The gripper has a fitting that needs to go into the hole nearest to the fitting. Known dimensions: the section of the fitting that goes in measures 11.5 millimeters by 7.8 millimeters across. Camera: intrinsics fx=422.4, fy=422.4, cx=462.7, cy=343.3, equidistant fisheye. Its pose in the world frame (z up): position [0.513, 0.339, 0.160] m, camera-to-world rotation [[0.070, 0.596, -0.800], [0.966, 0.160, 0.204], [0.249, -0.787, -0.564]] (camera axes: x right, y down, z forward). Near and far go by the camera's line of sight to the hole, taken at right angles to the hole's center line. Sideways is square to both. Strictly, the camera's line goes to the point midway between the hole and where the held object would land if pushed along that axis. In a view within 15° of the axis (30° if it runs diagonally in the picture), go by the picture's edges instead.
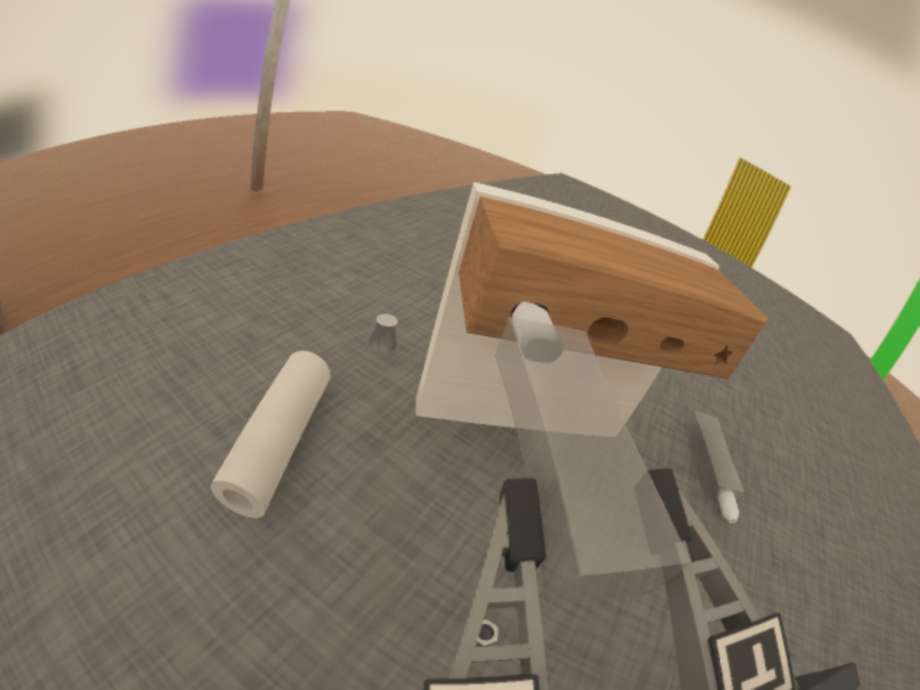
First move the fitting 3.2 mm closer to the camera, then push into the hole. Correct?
Not yet. That move goes the wrong way. Move the fitting 3.2 mm farther from the camera. Then slide it straight in.

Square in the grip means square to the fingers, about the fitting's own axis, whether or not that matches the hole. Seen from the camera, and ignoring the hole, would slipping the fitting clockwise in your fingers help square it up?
No

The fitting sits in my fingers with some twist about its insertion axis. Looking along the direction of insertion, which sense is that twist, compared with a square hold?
Clockwise

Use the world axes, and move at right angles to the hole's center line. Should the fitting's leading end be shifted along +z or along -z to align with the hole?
-z

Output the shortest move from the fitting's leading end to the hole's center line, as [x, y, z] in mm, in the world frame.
[0.0, 2.0, -2.5]

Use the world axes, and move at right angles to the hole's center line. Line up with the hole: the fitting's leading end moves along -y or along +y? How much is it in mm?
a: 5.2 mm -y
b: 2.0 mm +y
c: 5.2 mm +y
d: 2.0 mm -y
b

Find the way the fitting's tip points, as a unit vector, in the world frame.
[-1.00, -0.01, -0.01]

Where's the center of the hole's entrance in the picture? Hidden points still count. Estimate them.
(530, 315)

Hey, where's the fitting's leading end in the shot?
(526, 307)

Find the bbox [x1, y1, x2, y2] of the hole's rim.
[510, 301, 549, 328]

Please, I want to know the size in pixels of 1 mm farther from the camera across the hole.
2.6

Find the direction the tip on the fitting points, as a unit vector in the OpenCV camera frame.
[-0.08, -0.59, 0.80]

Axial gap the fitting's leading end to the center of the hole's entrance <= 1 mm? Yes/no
Yes

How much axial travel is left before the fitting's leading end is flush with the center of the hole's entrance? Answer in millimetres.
0.2 mm

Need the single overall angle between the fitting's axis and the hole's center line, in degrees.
0°
